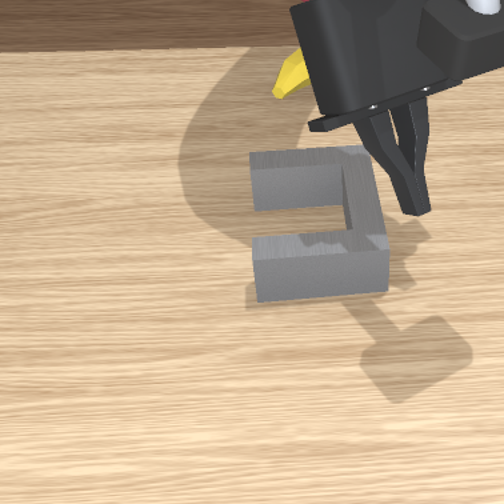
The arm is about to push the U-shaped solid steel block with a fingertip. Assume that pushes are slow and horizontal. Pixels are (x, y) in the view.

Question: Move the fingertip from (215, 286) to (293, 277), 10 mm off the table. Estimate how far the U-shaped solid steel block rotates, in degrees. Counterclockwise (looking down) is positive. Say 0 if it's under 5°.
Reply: 16
